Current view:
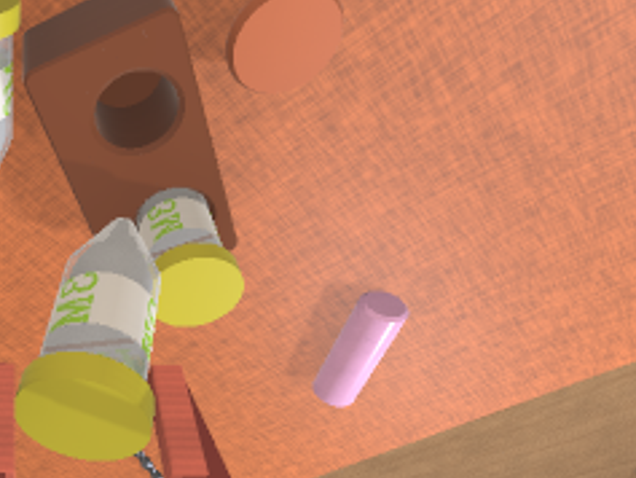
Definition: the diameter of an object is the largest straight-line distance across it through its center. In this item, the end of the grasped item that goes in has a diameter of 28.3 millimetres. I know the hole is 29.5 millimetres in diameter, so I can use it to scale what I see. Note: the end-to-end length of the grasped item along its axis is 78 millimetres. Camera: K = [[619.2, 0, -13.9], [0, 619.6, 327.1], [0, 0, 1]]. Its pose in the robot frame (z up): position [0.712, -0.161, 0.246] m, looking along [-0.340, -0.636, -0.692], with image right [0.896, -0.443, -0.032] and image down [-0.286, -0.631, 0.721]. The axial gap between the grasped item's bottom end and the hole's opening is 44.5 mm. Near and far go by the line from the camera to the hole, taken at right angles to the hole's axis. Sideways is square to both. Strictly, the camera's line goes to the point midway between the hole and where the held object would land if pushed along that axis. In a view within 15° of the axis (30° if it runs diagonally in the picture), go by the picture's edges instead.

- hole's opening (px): (136, 114)
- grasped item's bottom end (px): (123, 226)
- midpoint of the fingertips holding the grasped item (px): (81, 372)
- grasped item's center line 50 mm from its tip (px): (98, 339)
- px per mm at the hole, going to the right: 3.0
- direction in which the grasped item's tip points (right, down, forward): [0.28, -0.72, 0.64]
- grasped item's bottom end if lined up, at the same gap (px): (156, 184)
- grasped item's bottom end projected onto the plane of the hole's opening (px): (108, 153)
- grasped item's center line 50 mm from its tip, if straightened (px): (145, 339)
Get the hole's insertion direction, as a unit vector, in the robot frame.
[0.00, 0.00, -1.00]
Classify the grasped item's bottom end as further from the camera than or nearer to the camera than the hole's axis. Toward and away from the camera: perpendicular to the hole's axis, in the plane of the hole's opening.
further
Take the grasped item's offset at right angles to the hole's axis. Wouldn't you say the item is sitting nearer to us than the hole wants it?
No
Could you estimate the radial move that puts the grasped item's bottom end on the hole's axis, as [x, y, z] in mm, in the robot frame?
[13.9, 10.8, 0.0]
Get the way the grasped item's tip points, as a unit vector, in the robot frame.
[0.24, -0.07, -0.97]
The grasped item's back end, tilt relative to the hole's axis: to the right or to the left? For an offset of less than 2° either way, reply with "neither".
left
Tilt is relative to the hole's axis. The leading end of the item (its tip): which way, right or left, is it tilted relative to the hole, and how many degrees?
Right, 14°
